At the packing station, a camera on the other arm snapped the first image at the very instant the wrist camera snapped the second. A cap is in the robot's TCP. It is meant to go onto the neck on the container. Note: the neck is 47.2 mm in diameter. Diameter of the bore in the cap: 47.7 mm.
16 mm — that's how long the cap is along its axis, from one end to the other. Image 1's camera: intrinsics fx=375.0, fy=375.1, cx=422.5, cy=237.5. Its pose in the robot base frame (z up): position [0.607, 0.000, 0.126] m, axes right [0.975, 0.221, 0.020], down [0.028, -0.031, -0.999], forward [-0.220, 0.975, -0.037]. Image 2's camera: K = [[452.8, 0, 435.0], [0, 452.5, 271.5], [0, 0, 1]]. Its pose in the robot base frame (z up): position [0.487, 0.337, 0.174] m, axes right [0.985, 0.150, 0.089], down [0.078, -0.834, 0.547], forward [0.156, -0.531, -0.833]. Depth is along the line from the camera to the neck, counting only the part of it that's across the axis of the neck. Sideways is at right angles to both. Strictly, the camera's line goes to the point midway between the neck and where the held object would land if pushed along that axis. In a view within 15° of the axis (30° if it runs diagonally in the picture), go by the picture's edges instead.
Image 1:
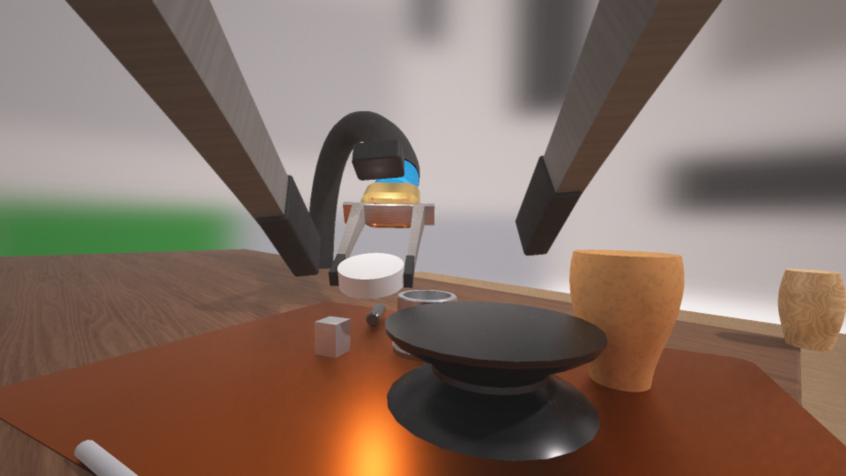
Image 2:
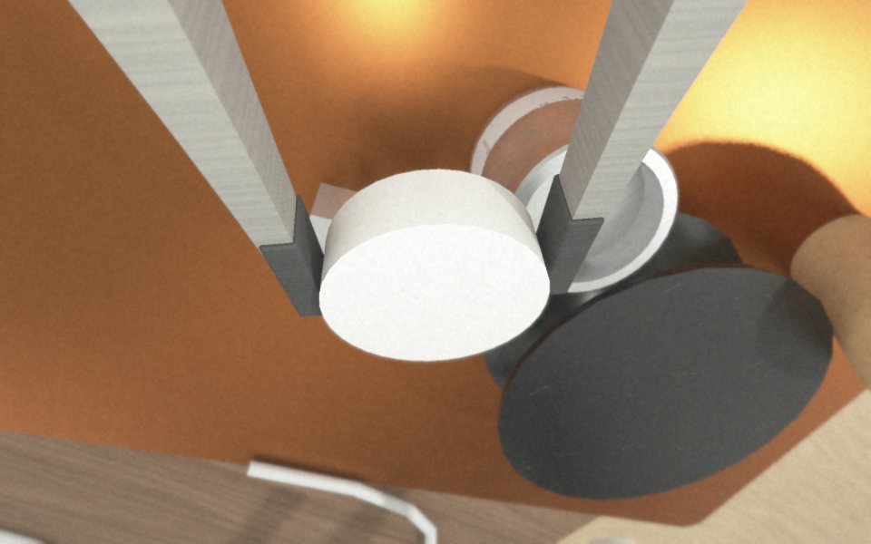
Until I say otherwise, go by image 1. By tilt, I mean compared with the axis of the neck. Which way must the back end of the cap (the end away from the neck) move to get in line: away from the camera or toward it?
Away from the camera
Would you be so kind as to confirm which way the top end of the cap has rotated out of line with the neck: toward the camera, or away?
Toward
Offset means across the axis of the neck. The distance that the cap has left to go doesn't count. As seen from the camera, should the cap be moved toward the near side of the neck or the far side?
near
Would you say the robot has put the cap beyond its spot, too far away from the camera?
Yes
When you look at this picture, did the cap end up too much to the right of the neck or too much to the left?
left
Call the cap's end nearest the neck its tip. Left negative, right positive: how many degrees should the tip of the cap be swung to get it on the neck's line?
-3°
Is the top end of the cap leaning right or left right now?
Left
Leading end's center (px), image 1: (372, 283)
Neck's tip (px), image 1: (427, 294)
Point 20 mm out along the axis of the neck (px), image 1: (427, 269)
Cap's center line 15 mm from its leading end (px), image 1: (371, 266)
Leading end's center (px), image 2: (431, 252)
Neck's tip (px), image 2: (592, 223)
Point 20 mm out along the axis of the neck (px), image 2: (624, 262)
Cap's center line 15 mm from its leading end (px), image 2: (435, 300)
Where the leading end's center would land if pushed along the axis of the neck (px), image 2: (428, 237)
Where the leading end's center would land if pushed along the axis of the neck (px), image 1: (372, 293)
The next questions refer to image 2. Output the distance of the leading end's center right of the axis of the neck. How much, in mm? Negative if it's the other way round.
-39.8
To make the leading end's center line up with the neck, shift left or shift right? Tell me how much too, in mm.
Right, 39.8 mm
